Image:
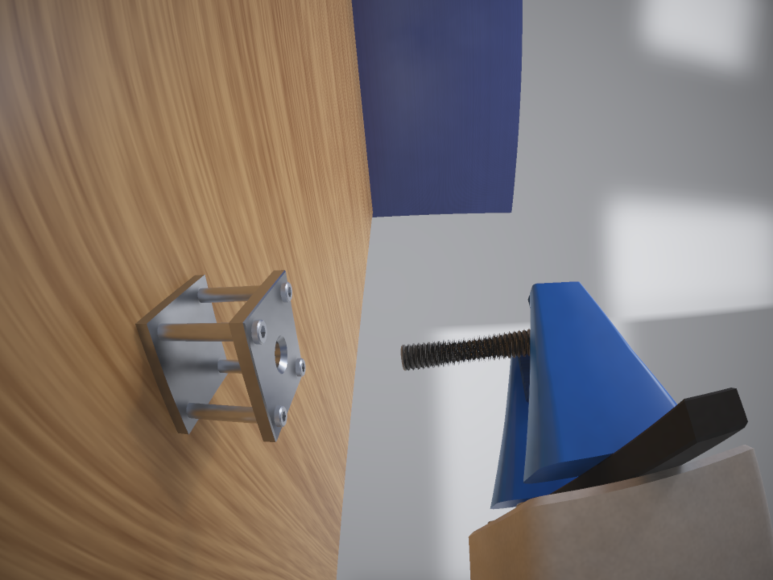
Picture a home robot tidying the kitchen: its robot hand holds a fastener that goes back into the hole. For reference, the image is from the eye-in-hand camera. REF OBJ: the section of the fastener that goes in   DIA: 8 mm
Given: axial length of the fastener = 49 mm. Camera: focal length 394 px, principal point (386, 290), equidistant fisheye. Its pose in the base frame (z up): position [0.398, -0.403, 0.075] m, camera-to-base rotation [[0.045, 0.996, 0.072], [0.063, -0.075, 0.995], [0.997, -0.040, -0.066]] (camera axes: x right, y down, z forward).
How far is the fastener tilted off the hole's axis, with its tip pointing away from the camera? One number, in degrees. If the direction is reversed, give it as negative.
8
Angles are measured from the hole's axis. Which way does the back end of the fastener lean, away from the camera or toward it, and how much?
Toward the camera, 8 degrees.
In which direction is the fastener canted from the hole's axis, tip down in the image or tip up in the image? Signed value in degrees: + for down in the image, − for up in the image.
4
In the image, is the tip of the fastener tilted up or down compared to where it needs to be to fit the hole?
down
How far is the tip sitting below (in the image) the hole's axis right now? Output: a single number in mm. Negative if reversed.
1.5
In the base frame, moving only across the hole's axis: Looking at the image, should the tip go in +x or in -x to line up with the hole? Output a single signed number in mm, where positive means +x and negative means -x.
-1.3
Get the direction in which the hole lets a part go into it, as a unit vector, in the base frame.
[0.00, 0.00, -1.00]
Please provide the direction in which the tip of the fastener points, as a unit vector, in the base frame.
[0.10, 0.12, -0.99]
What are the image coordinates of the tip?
(403, 357)
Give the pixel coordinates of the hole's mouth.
(281, 354)
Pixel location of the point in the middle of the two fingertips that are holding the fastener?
(542, 316)
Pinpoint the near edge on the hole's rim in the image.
(276, 354)
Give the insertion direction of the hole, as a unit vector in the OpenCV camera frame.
[-1.00, 0.04, 0.07]
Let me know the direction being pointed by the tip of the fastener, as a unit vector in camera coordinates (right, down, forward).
[-0.97, 0.13, 0.19]
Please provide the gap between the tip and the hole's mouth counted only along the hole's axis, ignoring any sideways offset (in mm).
36.8
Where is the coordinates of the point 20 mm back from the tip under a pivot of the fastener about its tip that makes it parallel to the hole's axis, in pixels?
(472, 354)
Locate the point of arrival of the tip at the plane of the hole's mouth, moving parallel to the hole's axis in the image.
(280, 359)
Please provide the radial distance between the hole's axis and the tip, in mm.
1.8
